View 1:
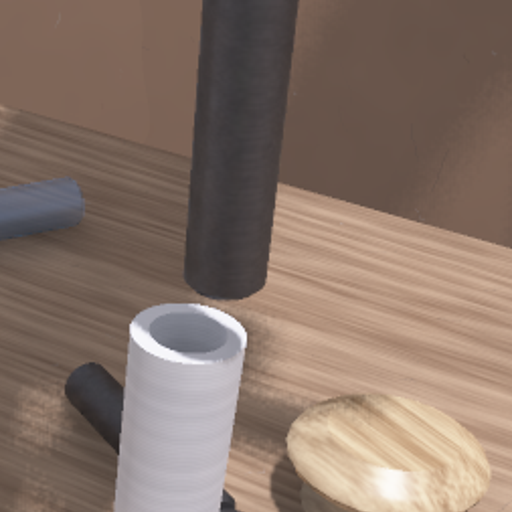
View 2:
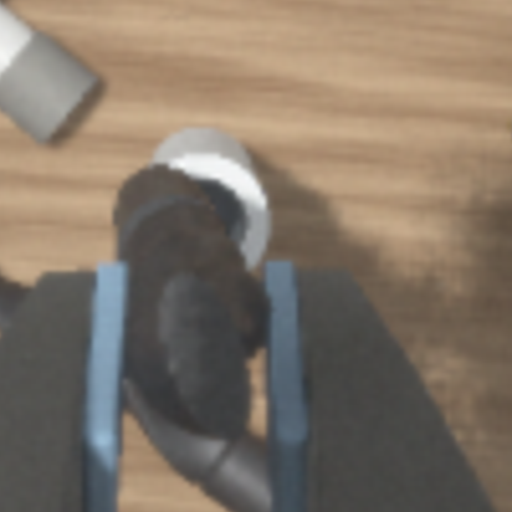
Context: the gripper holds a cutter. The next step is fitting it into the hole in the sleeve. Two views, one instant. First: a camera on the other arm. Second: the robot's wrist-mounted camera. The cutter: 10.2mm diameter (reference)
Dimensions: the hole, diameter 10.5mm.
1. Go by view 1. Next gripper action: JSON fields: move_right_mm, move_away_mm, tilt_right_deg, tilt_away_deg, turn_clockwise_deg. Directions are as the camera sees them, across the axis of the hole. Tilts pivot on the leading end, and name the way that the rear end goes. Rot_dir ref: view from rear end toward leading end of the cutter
{"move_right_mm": -3.7, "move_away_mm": 3.5, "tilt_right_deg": 2, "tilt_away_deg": 0, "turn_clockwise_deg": 0}
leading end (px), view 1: (224, 284)
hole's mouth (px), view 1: (188, 332)
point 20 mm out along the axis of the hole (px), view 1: (205, 190)
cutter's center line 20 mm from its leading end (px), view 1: (238, 129)
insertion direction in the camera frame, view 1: [-0.06, 0.80, 0.60]
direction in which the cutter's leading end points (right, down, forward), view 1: [-0.02, 0.81, 0.59]
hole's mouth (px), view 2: (201, 224)
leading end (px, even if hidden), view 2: (160, 211)
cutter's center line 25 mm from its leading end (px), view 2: (166, 231)
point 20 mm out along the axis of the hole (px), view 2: (202, 241)
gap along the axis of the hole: 9.4 mm
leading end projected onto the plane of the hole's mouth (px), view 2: (161, 204)
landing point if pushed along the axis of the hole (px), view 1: (214, 349)

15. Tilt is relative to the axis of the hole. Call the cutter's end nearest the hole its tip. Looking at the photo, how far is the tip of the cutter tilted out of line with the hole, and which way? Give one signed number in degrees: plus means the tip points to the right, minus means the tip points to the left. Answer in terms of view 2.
-2°

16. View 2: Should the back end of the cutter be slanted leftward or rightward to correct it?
It should be slanted leftward.
